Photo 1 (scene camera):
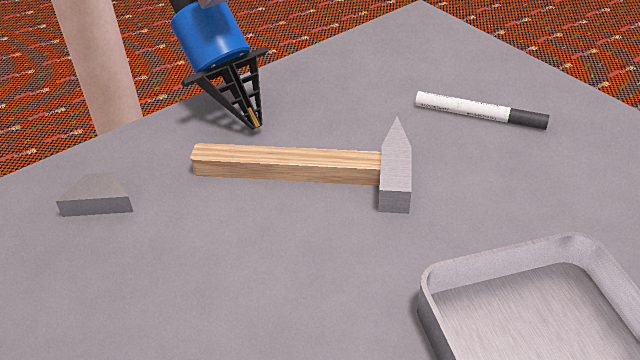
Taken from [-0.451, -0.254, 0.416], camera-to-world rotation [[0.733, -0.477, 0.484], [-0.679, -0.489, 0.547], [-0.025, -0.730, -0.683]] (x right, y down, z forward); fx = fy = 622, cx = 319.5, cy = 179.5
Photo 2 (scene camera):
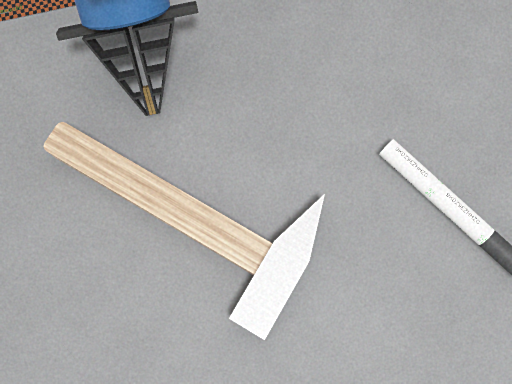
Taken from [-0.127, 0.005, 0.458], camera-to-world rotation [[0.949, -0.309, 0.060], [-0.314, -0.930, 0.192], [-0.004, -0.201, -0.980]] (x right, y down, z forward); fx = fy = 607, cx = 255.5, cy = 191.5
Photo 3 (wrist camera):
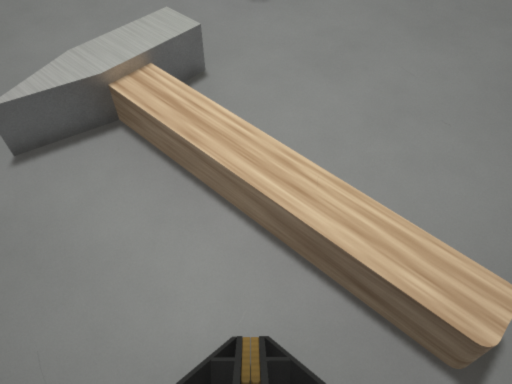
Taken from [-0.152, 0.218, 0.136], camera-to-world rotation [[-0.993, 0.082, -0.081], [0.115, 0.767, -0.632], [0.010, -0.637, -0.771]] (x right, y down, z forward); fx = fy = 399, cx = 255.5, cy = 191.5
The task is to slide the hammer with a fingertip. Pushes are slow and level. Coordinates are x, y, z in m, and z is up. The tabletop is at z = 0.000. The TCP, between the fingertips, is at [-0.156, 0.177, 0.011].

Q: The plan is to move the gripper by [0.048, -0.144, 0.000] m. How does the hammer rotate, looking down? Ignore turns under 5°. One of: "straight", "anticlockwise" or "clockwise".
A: anticlockwise
